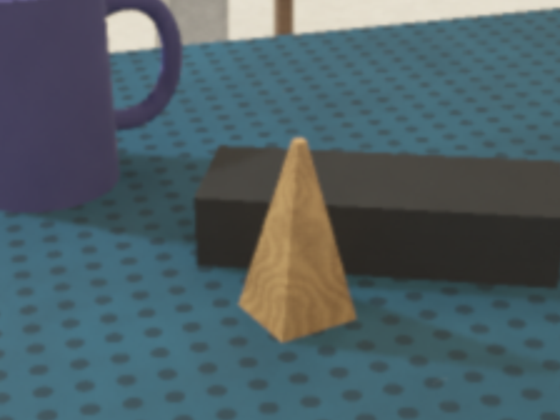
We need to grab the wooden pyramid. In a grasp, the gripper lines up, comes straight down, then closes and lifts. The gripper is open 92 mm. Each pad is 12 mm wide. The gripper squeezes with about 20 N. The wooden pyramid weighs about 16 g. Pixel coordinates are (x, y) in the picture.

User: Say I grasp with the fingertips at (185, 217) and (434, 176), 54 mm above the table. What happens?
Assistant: The fingers miss it, and close on air.
